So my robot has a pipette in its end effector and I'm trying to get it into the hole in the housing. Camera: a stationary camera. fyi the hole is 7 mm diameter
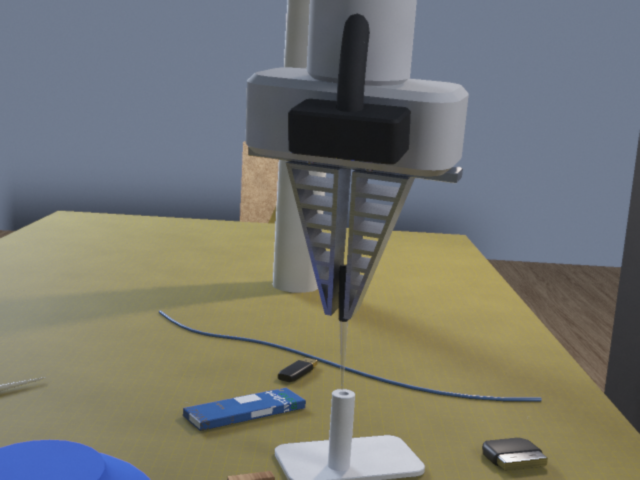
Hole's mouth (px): [343, 393]
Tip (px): [342, 390]
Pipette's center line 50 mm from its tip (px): [343, 314]
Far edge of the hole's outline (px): [343, 391]
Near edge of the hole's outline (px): [343, 395]
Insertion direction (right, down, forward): [-0.06, 0.98, 0.20]
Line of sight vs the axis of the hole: 68°
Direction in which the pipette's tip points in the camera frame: [-0.01, 0.98, 0.20]
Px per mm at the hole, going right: 1.6
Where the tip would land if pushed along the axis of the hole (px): [341, 395]
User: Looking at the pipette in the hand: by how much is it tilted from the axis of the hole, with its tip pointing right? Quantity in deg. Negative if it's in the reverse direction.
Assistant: 3
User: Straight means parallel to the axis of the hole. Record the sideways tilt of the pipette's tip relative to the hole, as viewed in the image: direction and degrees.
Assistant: Right, 3°
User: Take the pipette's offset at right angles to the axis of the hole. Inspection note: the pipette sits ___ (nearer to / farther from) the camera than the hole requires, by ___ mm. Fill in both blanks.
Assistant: Nearer to, 4.2 mm
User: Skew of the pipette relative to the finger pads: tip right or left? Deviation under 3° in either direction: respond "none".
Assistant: Right
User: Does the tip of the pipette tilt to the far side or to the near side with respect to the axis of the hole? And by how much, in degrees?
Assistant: Far side, 1°
